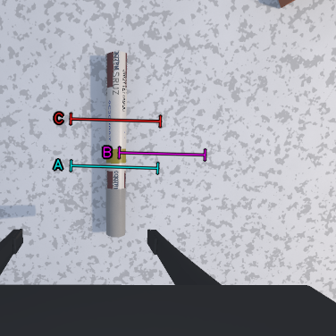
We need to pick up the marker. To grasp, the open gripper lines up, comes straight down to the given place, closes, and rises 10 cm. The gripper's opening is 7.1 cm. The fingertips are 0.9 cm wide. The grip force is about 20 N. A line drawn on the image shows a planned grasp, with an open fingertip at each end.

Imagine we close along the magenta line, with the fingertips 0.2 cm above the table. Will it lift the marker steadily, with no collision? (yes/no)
no
